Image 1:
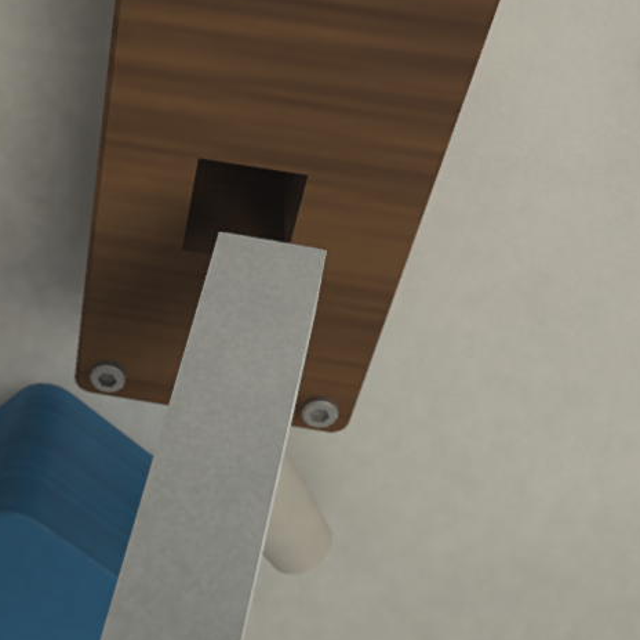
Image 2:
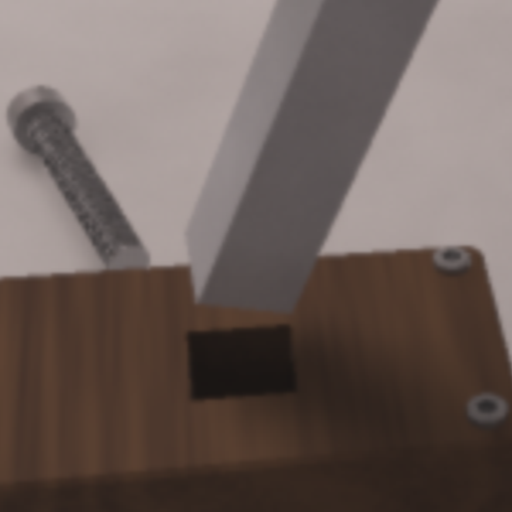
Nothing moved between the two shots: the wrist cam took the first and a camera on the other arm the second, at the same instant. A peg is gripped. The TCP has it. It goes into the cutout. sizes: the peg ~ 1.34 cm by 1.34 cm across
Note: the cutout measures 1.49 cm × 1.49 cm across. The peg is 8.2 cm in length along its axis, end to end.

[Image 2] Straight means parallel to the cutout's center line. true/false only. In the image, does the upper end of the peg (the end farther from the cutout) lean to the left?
false
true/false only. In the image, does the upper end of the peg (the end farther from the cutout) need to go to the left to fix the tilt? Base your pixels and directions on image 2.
true
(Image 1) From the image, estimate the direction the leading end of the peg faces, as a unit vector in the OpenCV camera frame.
[0.28, -0.83, 0.48]
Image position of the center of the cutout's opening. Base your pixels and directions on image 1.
(242, 214)
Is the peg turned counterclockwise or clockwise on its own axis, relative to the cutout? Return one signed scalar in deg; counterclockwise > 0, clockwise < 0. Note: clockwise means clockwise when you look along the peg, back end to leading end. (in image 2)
6
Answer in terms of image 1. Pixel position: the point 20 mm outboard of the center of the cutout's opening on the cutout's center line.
(237, 297)
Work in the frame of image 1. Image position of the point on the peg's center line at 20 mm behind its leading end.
(237, 398)
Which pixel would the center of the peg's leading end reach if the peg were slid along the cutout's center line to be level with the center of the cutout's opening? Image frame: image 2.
(241, 343)
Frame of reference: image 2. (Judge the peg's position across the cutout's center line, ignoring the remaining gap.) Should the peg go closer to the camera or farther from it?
Closer
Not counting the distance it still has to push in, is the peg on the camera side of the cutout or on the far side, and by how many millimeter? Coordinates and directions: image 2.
On the far side, 4.0 mm.
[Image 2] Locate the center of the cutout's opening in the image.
(241, 361)
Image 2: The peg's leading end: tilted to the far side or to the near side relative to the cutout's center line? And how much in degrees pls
7° to the far side
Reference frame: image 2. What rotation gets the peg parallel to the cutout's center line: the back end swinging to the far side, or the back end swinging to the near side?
far side
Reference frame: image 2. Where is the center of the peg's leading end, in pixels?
(236, 277)
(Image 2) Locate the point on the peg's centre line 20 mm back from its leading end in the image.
(280, 174)
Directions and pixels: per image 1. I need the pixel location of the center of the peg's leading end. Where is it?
(270, 268)
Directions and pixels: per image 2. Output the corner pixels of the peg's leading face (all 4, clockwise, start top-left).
(189, 241), (270, 251), (283, 312), (200, 303)
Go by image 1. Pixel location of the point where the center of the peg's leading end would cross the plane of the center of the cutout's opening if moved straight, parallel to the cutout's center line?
(270, 219)
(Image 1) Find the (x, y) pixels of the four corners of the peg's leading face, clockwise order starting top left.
(226, 232), (320, 248), (311, 303), (224, 287)
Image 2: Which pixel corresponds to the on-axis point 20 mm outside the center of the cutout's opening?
(232, 250)
